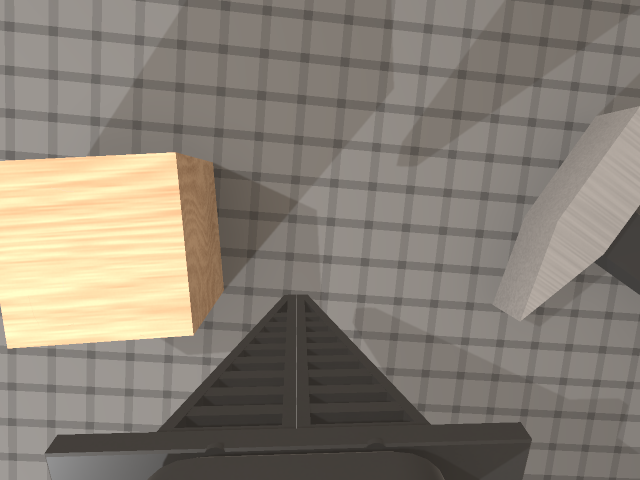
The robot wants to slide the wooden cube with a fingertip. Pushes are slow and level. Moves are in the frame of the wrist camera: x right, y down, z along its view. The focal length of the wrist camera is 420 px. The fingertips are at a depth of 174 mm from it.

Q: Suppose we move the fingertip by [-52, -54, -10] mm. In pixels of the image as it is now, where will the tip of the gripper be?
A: [160, 170]

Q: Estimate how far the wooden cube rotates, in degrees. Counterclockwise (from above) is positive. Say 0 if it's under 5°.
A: 27

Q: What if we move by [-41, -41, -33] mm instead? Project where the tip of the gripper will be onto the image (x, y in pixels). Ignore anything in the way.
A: [167, 197]

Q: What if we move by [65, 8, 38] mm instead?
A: [430, 307]

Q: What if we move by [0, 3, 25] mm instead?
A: [299, 302]

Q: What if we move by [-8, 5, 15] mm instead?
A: [281, 310]
